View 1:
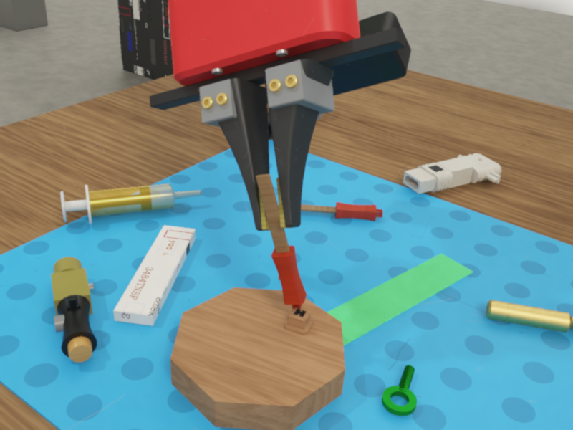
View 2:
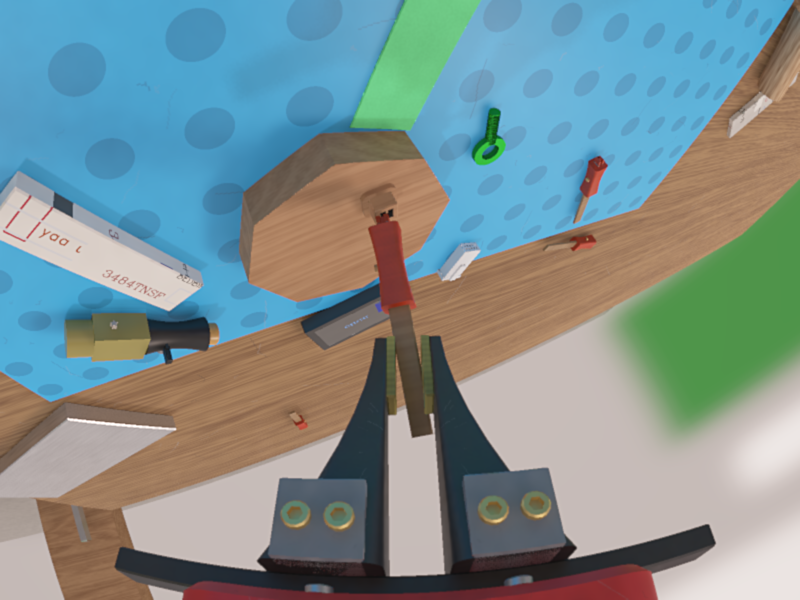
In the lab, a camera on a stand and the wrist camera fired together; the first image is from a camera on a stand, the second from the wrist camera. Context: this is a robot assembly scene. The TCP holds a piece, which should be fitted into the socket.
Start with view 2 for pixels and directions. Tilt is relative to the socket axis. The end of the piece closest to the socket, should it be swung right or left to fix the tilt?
It should be swung left.
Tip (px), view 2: (382, 217)
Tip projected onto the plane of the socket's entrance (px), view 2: (380, 213)
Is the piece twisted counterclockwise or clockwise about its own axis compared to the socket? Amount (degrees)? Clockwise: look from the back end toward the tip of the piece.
Unclear from this view: probably between 21° clockwise and 15° counterclockwise. I'd look again from closer, or from another side.
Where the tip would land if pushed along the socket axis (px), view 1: (297, 309)
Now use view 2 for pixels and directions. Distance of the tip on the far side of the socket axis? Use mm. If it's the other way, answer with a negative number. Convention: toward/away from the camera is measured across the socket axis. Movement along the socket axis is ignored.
-2.4
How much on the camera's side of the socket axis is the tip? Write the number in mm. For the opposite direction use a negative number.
2.4
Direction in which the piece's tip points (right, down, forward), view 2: [-0.17, -0.93, 0.33]
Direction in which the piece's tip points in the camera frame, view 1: [0.22, 0.86, 0.46]
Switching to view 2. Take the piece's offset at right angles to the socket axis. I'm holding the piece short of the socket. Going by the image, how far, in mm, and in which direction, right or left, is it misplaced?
1.7 mm, left
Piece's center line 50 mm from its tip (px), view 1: (273, 216)
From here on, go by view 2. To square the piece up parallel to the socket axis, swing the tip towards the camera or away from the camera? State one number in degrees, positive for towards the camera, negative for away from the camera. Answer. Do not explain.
-1
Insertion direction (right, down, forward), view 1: [-0.06, 0.86, 0.50]
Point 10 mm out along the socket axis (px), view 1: (301, 296)
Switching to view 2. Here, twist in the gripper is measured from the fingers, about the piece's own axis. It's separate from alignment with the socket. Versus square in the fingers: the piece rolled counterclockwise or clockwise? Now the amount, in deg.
Unclear from this view: probably between 18° clockwise and 18° counterclockwise. I'd look again from closer, or from another side.
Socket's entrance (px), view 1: (300, 312)
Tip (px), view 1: (297, 306)
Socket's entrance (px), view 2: (387, 214)
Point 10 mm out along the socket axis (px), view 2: (399, 237)
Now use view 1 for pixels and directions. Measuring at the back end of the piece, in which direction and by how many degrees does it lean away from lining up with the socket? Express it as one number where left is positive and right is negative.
+16°
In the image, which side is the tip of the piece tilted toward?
Right
